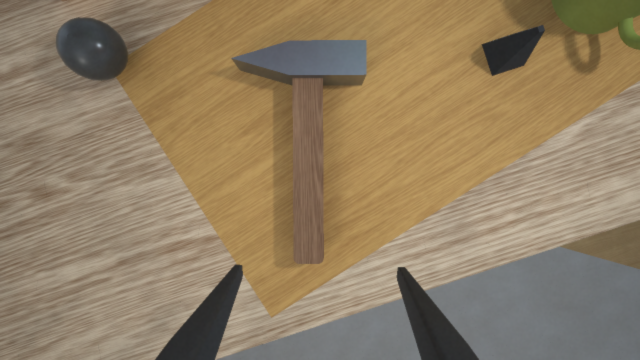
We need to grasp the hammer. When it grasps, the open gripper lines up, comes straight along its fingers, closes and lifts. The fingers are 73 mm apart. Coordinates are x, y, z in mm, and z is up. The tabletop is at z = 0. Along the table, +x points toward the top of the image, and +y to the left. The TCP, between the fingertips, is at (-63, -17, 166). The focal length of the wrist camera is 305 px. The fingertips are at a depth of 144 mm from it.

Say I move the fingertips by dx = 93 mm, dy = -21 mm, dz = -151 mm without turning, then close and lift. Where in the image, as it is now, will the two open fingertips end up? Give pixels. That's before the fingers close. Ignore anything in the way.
(304, 127) and (380, 128)

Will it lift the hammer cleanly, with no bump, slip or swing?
No

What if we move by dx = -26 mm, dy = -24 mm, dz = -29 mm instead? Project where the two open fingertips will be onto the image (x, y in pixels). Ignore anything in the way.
(298, 300) and (426, 302)

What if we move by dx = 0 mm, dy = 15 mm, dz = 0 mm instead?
(211, 270) and (366, 272)
